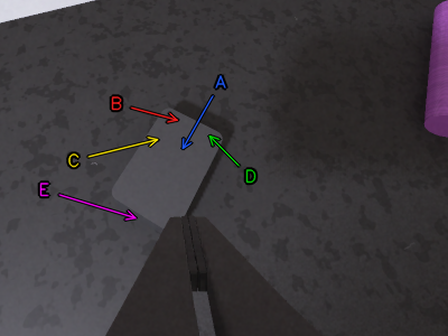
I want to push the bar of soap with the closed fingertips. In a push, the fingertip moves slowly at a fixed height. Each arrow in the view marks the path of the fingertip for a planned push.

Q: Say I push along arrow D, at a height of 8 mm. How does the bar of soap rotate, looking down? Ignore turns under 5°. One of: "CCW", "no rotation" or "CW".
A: CCW
